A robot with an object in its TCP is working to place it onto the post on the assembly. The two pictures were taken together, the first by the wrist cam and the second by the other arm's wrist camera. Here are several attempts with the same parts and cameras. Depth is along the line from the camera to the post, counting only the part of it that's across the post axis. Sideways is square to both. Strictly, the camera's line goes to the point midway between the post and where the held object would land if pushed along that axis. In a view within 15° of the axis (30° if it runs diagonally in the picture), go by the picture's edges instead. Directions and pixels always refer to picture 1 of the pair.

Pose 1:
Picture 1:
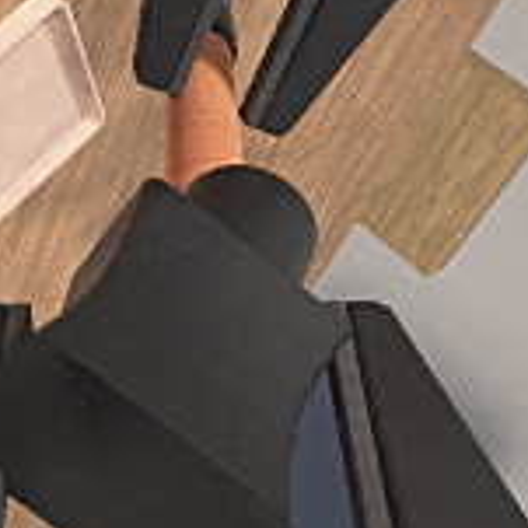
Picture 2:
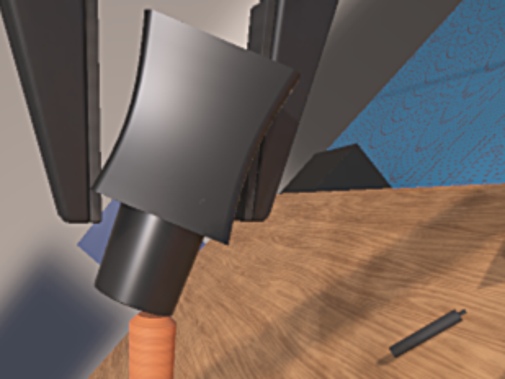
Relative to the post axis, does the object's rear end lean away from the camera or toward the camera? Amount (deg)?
Toward, 8 degrees
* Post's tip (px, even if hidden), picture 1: [205, 214]
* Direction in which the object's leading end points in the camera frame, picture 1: [0.33, -0.52, 0.78]

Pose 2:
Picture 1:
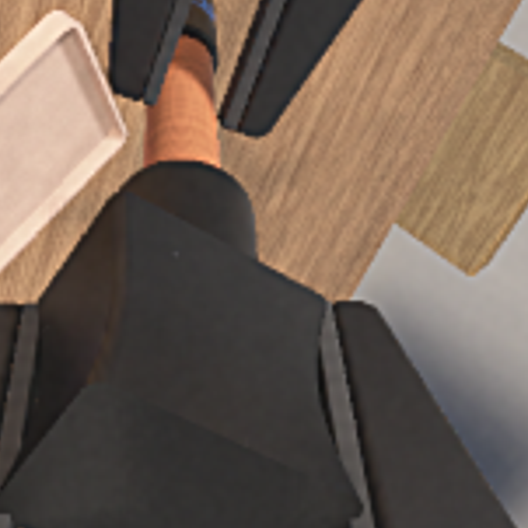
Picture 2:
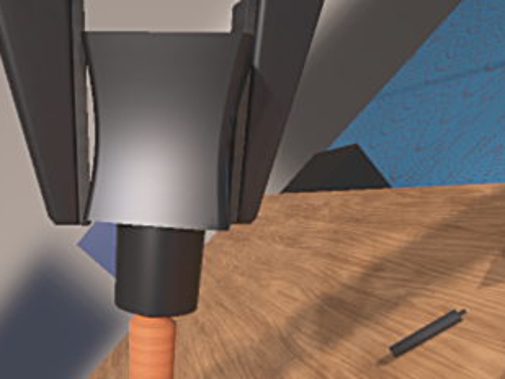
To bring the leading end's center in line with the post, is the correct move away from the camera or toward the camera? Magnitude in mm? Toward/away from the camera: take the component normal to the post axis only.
Away, 1.4 mm
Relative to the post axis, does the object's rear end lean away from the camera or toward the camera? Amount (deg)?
Toward, 2 degrees
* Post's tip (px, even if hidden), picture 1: [181, 218]
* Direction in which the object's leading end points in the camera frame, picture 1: [0.03, -0.59, 0.80]

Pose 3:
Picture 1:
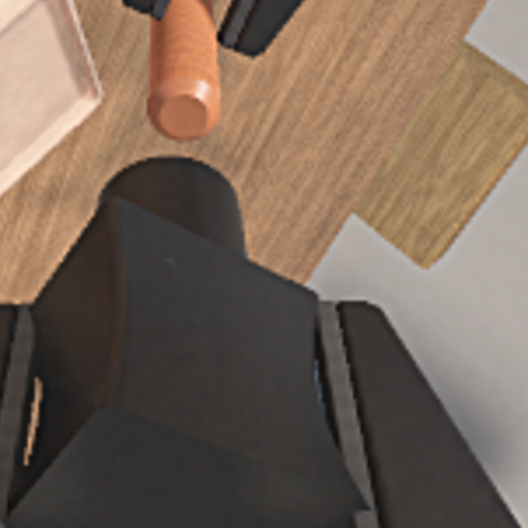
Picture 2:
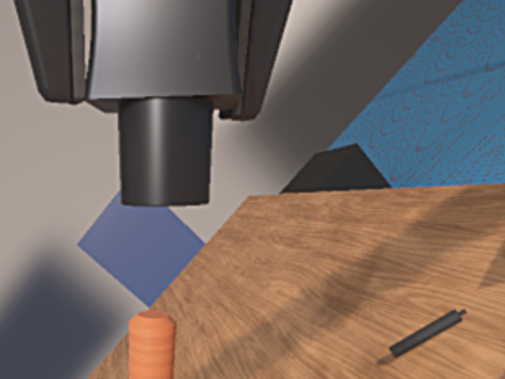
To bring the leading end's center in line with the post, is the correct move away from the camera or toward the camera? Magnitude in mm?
Toward, 0.8 mm
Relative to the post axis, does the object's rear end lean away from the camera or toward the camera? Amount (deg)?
0 degrees
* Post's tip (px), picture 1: [184, 116]
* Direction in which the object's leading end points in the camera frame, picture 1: [-0.03, -0.63, 0.77]

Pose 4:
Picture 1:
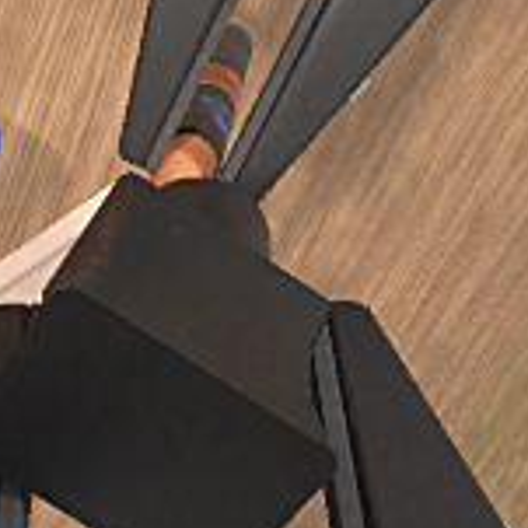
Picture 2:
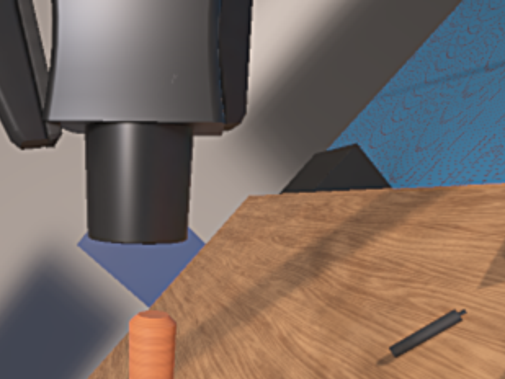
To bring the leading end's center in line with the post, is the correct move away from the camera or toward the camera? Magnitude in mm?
Away, 11.1 mm
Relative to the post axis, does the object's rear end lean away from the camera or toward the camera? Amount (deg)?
0 degrees
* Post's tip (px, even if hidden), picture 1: [155, 252]
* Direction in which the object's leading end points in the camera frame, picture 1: [0.14, -0.41, 0.90]

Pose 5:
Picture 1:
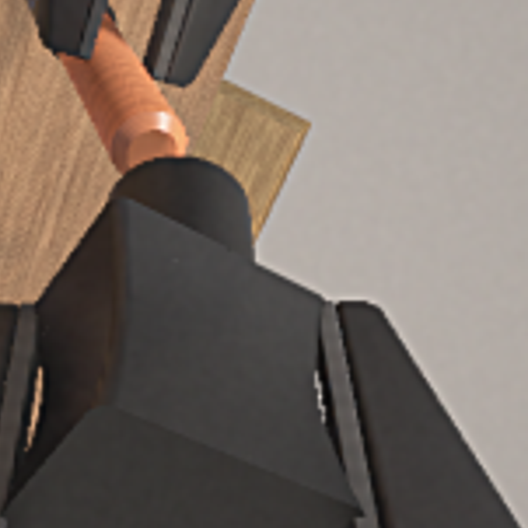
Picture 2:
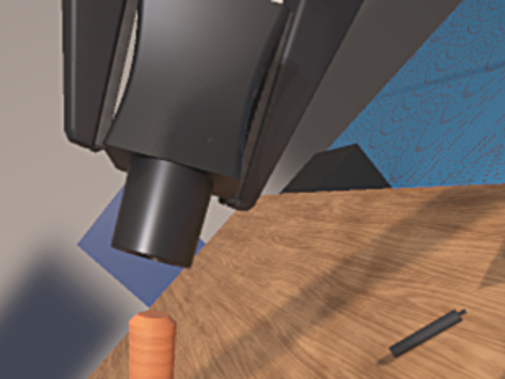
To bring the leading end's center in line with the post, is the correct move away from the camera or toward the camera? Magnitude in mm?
Toward, 2.1 mm
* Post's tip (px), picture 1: [152, 153]
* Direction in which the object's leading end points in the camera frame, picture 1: [0.01, -0.64, 0.77]
